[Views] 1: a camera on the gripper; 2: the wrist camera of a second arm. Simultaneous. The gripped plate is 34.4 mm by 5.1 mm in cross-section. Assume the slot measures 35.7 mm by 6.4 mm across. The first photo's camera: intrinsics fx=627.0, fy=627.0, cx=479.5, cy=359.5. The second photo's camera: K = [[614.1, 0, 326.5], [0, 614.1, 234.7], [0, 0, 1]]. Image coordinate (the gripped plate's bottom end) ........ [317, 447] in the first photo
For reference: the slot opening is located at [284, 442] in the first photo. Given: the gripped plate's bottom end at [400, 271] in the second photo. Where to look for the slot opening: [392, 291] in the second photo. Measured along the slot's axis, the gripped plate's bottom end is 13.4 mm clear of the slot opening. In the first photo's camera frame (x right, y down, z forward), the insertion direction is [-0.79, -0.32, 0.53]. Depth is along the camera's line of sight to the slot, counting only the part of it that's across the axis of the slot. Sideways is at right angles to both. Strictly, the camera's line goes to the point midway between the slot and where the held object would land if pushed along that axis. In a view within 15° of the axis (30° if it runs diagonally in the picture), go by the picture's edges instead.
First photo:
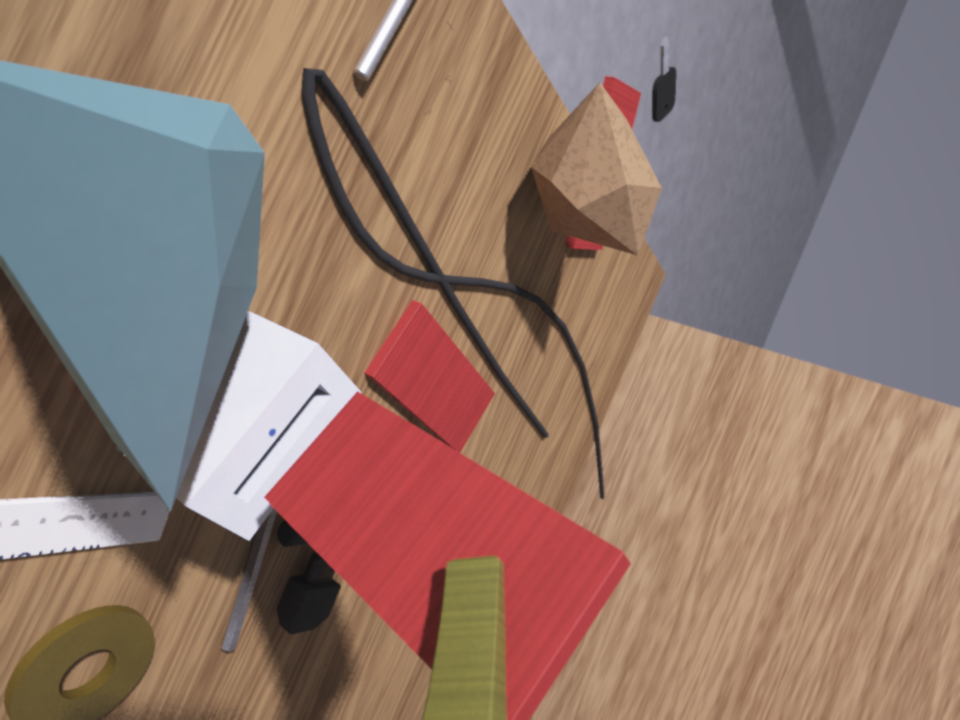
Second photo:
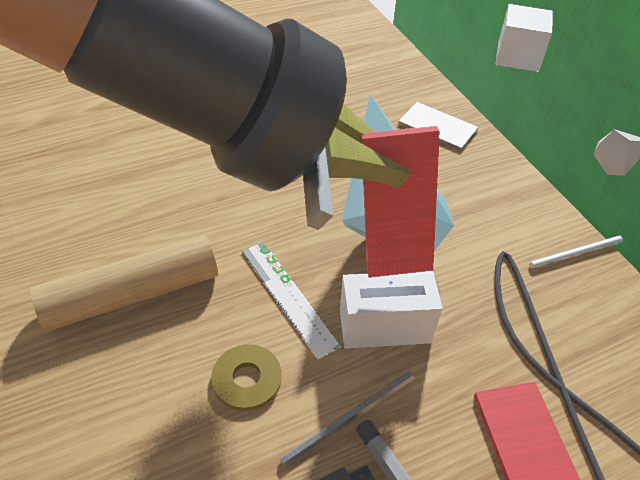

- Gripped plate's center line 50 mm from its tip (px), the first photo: [439, 543]
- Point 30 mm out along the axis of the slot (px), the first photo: [361, 490]
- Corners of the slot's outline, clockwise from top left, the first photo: [320, 383], [331, 395], [247, 503], [232, 493]
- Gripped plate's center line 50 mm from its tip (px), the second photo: [400, 194]
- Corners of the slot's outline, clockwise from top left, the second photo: [359, 288], [423, 285], [426, 294], [360, 298]
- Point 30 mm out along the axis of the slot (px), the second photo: [399, 256]
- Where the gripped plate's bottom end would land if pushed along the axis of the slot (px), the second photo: [397, 286]
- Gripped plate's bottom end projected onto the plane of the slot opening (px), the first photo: [284, 427]
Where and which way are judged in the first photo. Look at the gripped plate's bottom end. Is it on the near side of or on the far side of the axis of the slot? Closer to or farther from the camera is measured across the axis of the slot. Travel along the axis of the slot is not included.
Near side
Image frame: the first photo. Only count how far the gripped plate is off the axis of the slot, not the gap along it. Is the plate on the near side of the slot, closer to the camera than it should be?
Yes
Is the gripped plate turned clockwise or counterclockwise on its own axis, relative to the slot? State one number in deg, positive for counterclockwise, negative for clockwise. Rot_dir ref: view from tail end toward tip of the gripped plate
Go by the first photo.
0
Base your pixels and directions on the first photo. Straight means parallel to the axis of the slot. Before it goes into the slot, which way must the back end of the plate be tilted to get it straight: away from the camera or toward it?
The back end must be tilted 11° away from the camera.
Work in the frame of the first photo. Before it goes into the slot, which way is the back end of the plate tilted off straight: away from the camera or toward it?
The back end is tilted 11° toward the camera.
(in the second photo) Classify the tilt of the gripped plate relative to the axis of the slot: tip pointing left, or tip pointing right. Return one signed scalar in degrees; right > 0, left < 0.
+8
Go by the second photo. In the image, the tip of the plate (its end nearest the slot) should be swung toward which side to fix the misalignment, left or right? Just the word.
left
